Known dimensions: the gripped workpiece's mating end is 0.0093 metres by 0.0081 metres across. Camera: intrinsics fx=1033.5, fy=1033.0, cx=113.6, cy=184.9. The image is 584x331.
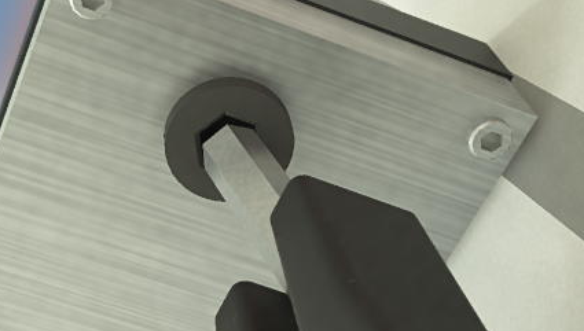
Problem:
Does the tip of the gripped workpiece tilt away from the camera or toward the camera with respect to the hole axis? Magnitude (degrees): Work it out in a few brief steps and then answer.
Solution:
Tip at [227, 147]
10 mm back along its center line: [254, 185]
If it were straight, that would be at [232, 179]
The difference has a component of 12.6 px away from the camera
At about 6.09 px/mm, that's 12.6 / 6.09 = 2.1 mm
Its rear end leans asin(2.1 / 10) = 12° that way, so its tip points toward the camera
Answer: 12° toward

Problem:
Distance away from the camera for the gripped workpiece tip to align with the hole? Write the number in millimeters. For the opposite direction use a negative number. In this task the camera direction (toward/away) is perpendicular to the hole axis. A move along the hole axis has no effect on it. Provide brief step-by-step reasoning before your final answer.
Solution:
Tip at [227, 147], hole at [229, 145]
Gap along the axis ≈ 1.6 mm
Pushed straight in, it lands at [226, 142]
Its miss has a component of 4.1 px toward the camera
Scale that way ≈ 5.84 px/mm
Offset = 4.1 / 5.84 = 0.7 mm
Answer: +0.7

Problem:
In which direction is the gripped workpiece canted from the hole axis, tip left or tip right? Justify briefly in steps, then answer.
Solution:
Tip at [227, 147]
10 mm back along its center line: [254, 185]
If it were straight, that would be at [232, 179]
The difference has a component of 20.0 px right
At about 7.07 px/mm, that's 20.0 / 7.07 = 2.8 mm
Its rear end leans asin(2.8 / 10) = 16° that way, so its tip points left
Answer: Left

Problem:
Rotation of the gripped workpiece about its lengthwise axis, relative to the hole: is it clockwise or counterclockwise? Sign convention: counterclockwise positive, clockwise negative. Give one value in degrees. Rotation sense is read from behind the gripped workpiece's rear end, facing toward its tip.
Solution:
-1

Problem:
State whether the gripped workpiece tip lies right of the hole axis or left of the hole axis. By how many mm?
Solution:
0.4 mm left

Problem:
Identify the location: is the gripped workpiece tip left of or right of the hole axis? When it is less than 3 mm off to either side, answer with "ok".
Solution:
ok

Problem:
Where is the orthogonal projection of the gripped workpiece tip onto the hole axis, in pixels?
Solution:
[230, 150]
